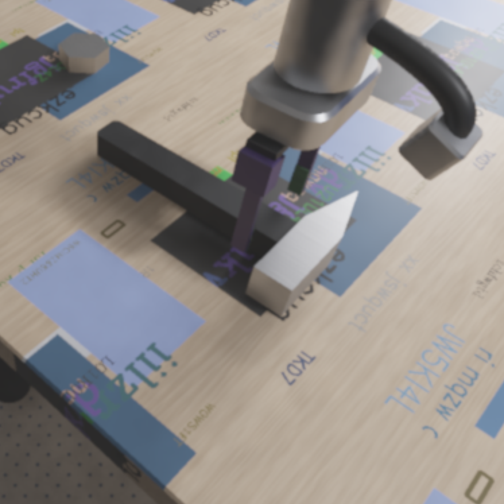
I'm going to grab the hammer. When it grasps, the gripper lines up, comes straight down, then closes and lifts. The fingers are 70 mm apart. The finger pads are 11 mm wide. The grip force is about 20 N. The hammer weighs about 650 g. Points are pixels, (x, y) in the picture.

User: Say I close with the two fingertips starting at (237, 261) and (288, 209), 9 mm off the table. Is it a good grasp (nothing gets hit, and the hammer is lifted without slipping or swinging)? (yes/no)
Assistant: yes
